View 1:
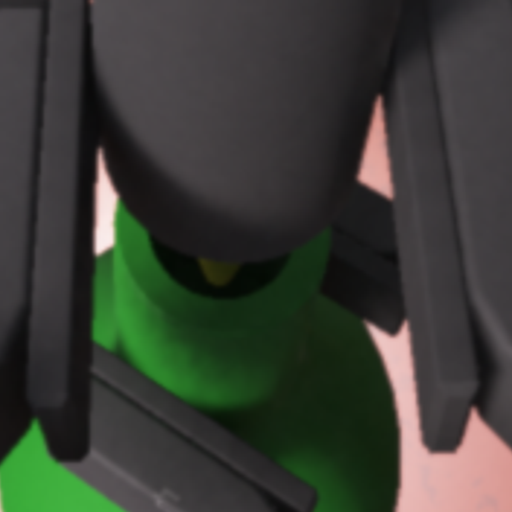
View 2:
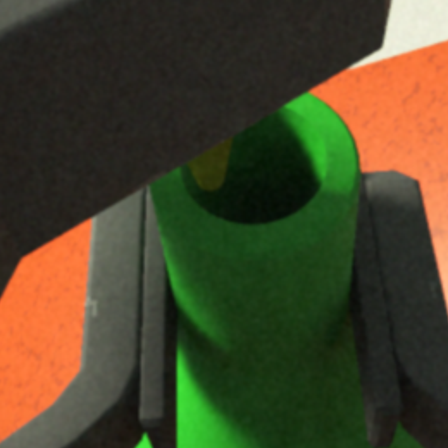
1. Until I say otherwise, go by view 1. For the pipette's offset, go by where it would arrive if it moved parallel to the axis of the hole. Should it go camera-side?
No.
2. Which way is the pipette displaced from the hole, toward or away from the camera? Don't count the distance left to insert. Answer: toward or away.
toward
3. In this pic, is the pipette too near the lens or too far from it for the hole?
Too near
